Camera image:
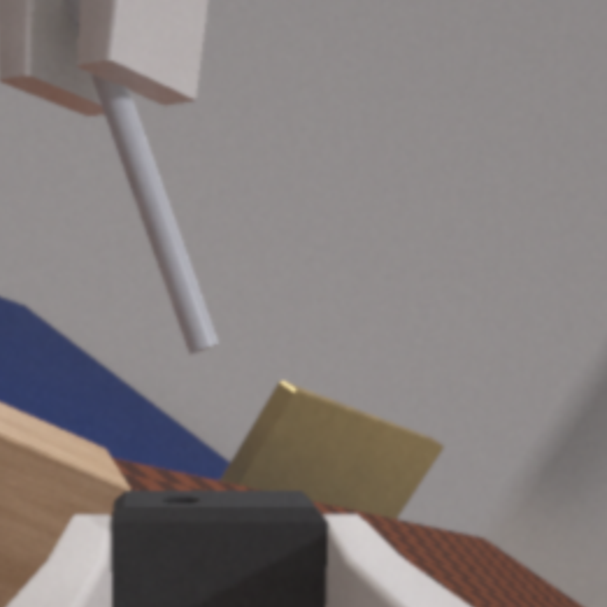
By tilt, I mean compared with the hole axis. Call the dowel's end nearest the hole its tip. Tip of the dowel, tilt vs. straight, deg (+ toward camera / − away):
7°
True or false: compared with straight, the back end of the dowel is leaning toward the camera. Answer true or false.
false
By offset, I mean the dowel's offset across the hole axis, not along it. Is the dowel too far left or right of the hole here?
right
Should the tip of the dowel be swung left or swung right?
It should be swung left.
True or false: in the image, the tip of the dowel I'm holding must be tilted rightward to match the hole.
False
